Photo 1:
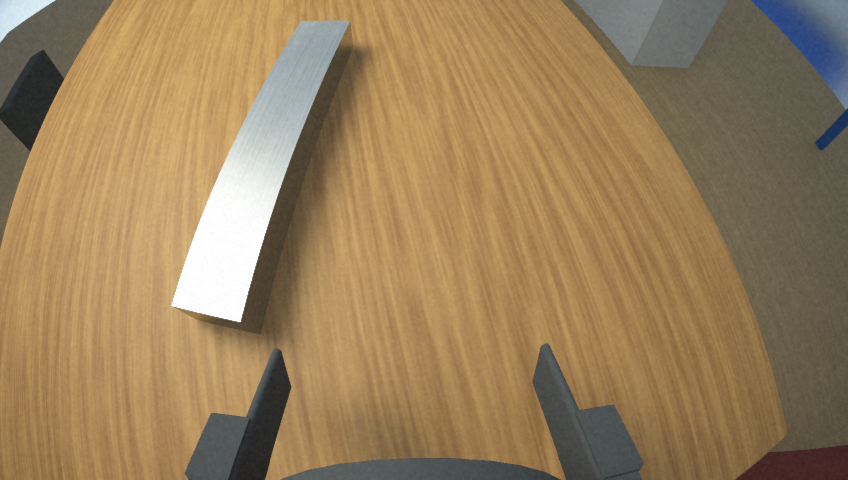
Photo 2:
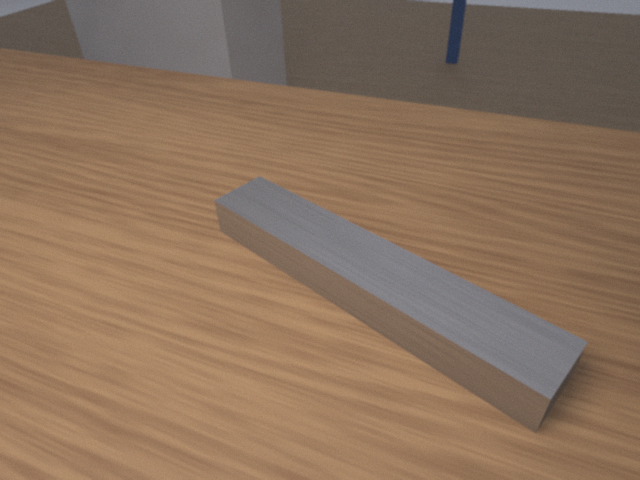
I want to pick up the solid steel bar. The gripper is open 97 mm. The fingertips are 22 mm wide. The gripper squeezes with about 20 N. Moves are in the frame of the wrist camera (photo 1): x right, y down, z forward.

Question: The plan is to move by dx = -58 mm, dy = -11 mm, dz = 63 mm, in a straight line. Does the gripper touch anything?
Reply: Yes.
